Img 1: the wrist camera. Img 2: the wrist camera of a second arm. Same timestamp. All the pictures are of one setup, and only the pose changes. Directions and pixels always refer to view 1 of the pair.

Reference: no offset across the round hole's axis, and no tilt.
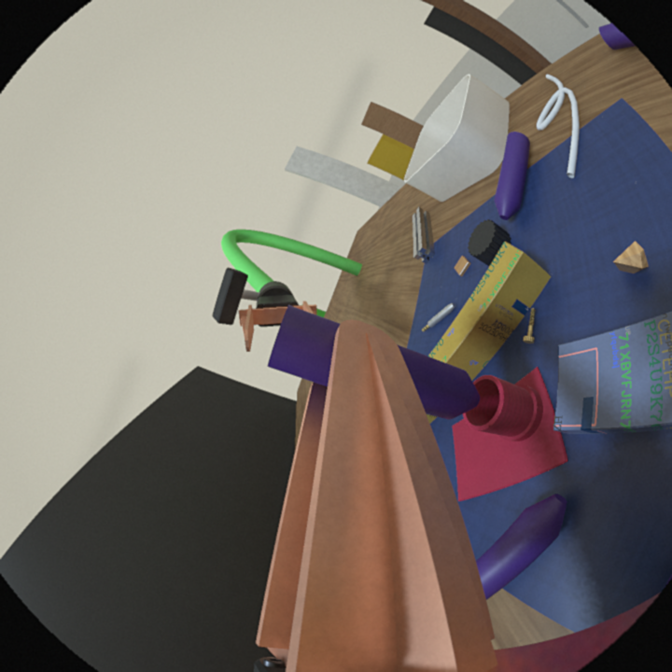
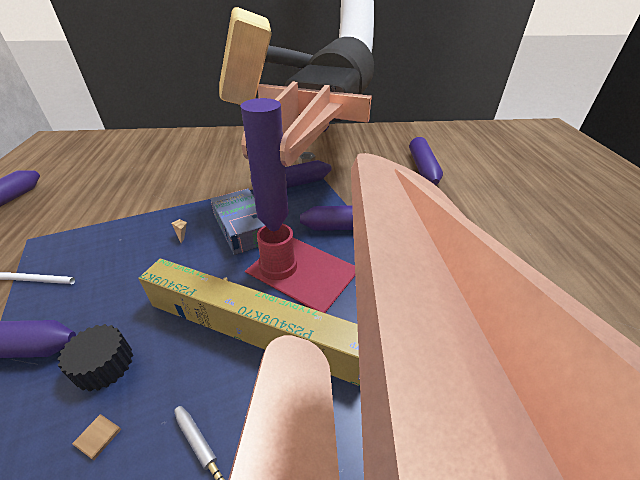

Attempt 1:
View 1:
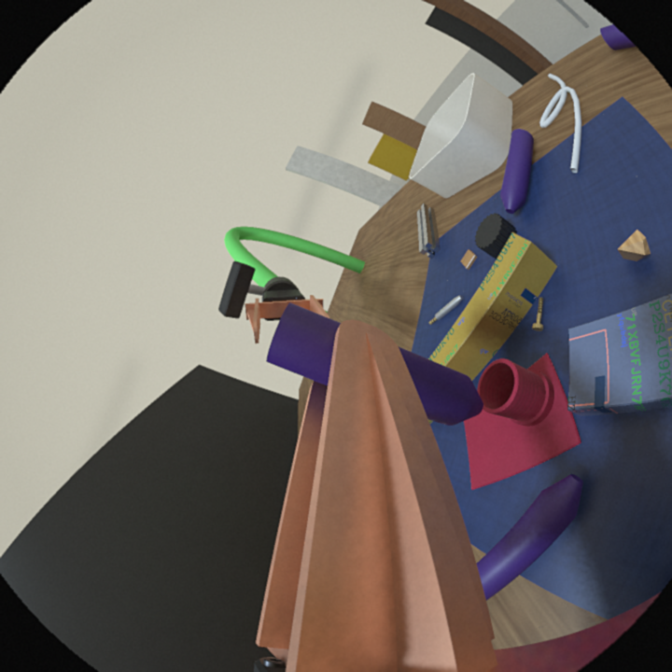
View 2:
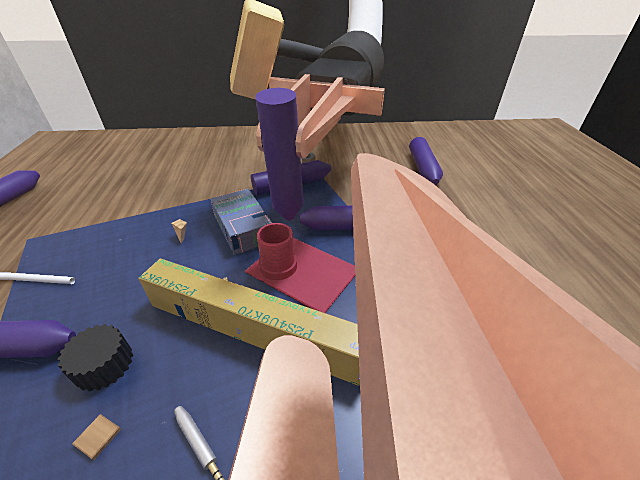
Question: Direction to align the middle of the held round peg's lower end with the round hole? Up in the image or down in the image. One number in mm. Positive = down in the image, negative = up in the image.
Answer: -12.7
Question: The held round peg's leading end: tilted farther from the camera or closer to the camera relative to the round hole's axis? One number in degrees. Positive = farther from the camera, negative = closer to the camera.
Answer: -4
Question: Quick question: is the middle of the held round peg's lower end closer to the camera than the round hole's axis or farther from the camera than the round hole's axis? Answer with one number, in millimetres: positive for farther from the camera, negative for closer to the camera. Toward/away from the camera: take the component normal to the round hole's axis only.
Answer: -3.3
